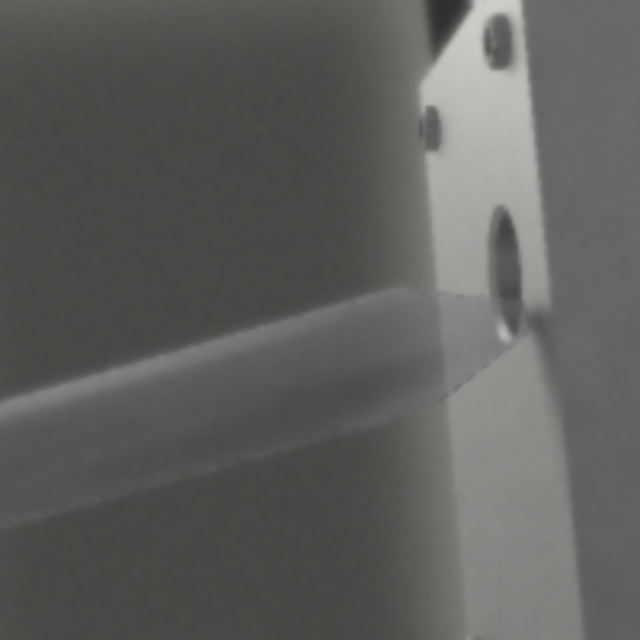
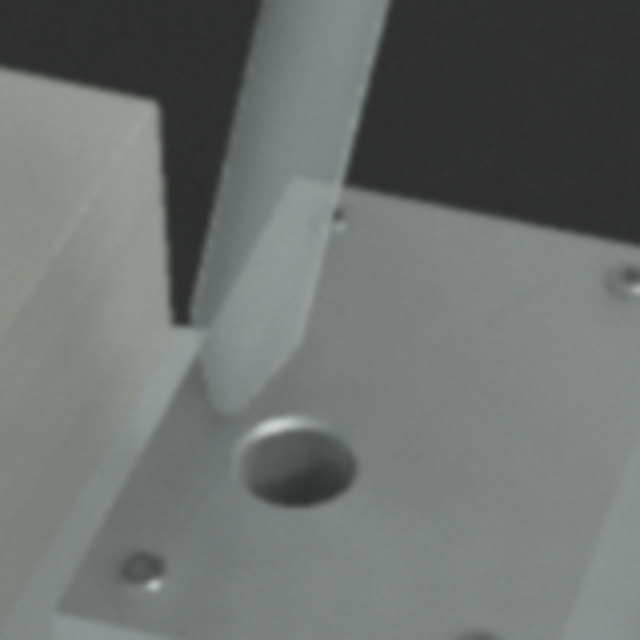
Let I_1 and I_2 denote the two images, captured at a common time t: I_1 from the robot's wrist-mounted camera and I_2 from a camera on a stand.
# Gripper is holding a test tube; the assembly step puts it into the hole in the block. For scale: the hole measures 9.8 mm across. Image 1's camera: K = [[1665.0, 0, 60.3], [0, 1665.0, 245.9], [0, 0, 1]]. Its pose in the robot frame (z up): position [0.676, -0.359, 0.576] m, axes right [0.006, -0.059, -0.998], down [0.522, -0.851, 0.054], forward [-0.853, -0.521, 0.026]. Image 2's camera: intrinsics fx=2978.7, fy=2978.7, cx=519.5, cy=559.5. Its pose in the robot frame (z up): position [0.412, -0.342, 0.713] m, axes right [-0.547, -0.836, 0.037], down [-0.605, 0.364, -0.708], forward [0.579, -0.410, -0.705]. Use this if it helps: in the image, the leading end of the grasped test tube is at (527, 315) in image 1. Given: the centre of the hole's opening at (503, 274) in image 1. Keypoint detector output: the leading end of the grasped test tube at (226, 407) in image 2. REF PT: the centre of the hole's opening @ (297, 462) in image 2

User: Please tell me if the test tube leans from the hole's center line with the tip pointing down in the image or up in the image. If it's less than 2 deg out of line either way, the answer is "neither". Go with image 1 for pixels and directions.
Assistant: up

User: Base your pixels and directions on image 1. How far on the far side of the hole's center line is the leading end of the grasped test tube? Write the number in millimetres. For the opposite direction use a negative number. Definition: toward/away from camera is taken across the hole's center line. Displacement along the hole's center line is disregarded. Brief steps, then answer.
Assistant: Image 1: tip at (527, 315), hole at (503, 274)
Image 2: tip at (226, 407), hole at (297, 462)
Let g be the gap along the axis, d the offset away from image 1's camera, and s the offset downward in image 1
s ≈ 3.1 mm
In image 1 it looks -1.4 mm out along the axis: 0.97 g + 0.23 d = -1.4
In image 2 it looks -5.8 mm across the axis (right is positive): 0.89 d + 0.45 s = -5.8
Solving: g = 0.5 mm, d = -8.1 mm
=> -8.1

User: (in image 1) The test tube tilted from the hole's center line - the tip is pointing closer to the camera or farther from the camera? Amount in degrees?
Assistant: 8 deg closer
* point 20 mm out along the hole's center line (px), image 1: (244, 288)
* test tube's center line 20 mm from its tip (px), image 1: (259, 391)
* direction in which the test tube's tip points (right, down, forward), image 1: [0.95, -0.29, -0.15]
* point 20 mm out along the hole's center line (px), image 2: (293, 274)
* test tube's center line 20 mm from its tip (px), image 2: (276, 202)
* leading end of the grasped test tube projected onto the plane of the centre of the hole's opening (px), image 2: (226, 411)
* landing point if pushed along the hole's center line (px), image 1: (533, 315)
